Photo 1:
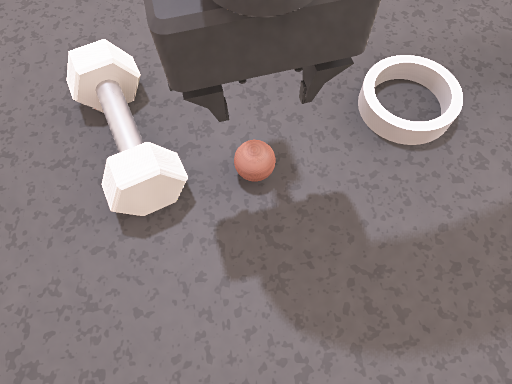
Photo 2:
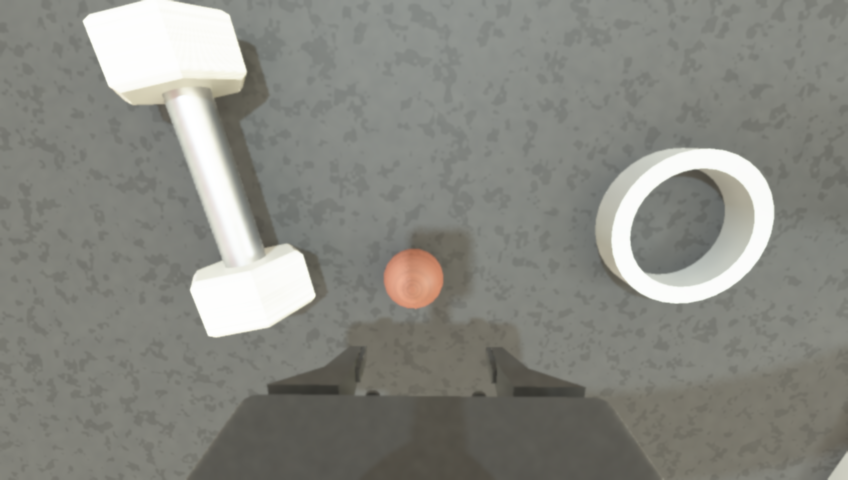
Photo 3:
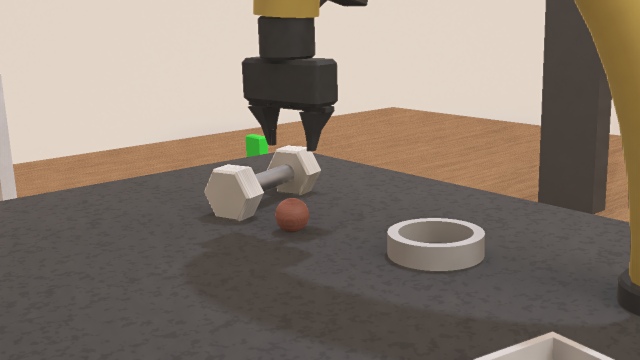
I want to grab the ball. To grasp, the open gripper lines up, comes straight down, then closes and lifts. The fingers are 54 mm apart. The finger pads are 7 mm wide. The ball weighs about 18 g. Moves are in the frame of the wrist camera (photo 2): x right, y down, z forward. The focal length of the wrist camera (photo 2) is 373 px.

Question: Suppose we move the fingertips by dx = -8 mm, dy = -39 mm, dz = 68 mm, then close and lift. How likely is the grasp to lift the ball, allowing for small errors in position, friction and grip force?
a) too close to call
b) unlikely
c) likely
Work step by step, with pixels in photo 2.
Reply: Open fingertips: (370, 258) and (455, 259)
Their height above the table: 23 mm
Way in: clear.
The fingers overlap it by 12 mm from their tips.
They meet a corner or a slope.
That's too steep for friction to hold.
Answer: b
